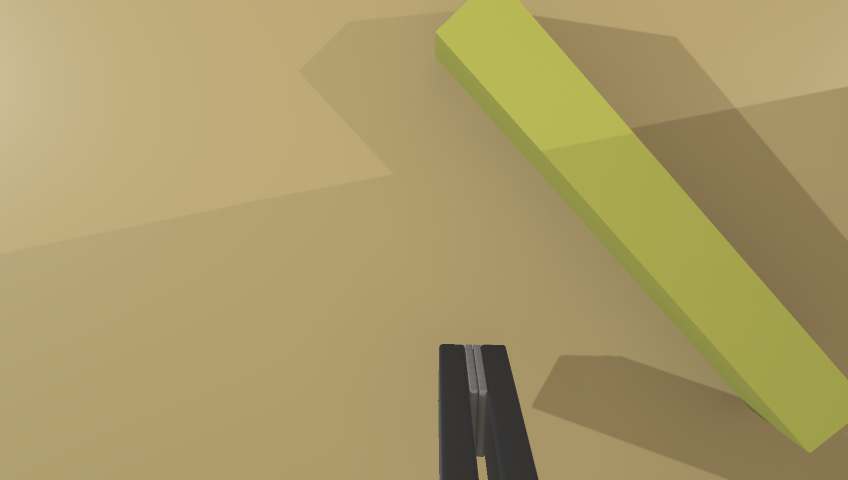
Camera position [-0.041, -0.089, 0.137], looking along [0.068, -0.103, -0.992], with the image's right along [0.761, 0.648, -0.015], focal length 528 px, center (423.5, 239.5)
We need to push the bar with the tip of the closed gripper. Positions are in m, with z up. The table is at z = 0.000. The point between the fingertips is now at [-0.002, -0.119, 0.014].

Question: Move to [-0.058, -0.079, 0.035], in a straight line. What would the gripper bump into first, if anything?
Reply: Nothing

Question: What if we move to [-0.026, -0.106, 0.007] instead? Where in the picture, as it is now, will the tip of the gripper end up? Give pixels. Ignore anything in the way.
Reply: [431, 267]
